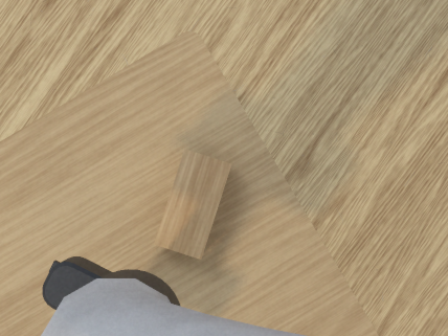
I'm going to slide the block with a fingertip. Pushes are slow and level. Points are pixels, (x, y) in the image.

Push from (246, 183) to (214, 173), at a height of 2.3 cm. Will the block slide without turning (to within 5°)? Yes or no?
No

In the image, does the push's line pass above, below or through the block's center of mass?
Above it

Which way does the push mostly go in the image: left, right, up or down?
left
